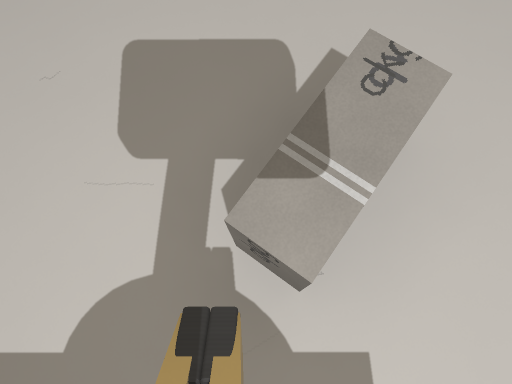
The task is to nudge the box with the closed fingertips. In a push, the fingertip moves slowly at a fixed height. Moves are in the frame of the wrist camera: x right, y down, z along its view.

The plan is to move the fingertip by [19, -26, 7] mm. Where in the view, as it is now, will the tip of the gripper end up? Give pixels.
[287, 221]

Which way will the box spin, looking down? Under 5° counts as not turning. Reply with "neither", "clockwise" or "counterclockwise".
neither

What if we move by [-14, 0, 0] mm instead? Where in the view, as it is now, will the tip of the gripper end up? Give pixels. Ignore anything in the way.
[156, 330]

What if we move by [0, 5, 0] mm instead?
[213, 350]

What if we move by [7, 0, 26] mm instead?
[246, 302]
